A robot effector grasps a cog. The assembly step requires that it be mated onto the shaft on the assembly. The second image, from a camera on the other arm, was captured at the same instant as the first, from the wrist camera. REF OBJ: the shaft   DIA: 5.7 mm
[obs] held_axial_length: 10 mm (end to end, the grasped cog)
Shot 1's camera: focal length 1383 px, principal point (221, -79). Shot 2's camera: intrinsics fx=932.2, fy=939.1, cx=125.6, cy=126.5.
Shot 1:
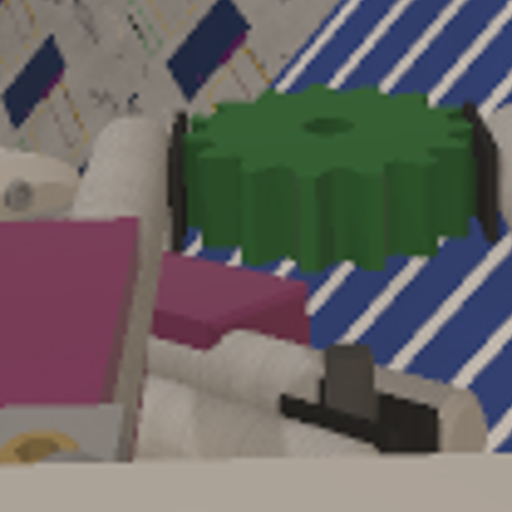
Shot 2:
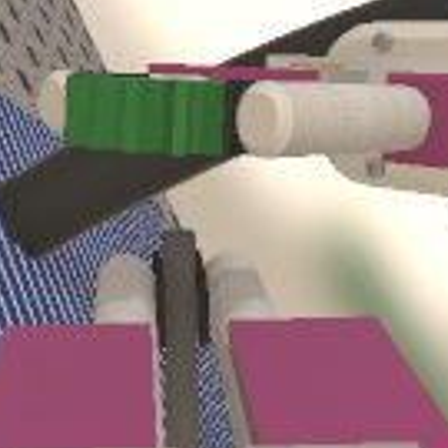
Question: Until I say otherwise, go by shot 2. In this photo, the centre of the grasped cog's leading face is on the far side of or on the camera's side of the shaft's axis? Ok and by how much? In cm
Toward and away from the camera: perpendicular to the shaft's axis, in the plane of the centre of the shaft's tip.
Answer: camera's side, 0.25 cm
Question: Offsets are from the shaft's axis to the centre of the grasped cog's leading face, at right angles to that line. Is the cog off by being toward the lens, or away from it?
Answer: Toward the lens, 2.5 mm.
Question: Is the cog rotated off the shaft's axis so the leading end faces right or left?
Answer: left
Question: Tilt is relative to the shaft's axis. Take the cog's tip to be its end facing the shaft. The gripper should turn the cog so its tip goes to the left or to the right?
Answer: So the tip goes to the right.
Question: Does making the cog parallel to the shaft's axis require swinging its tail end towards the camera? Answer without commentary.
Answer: yes
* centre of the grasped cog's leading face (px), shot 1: (330, 213)
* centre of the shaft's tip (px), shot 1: (347, 351)
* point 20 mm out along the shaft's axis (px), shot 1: (335, 176)
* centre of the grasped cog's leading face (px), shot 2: (167, 145)
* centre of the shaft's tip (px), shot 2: (178, 233)
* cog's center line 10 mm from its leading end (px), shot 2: (170, 81)
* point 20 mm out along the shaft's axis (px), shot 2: (175, 112)
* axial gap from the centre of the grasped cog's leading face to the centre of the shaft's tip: 1.52 cm
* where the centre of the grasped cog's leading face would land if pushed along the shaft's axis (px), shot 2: (169, 238)
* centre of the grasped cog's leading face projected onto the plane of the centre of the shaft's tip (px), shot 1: (340, 343)
